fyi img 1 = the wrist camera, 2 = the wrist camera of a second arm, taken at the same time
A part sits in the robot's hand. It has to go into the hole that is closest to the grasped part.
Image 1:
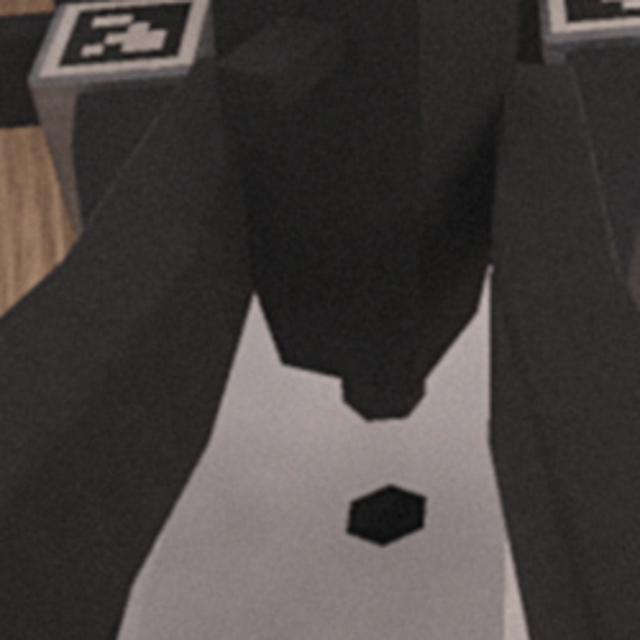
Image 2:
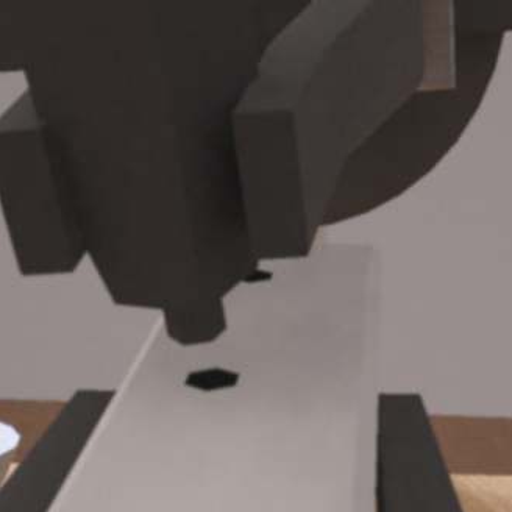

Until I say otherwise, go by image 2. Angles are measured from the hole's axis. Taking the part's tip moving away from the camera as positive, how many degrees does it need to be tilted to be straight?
-4°
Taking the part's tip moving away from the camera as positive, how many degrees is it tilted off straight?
4°
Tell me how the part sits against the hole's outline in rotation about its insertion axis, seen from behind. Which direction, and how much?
Clockwise, 21 degrees
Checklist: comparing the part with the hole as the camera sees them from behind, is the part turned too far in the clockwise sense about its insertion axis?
Yes
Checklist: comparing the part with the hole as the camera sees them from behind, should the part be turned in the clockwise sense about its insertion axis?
No
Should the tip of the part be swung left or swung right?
It should be swung left.
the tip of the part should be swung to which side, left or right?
left
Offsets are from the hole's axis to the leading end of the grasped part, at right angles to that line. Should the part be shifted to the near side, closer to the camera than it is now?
No
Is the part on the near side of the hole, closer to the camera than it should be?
Yes
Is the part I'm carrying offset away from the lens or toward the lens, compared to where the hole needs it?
It's offset toward the lens.
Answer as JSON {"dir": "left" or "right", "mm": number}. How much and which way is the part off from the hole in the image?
{"dir": "left", "mm": 1.1}
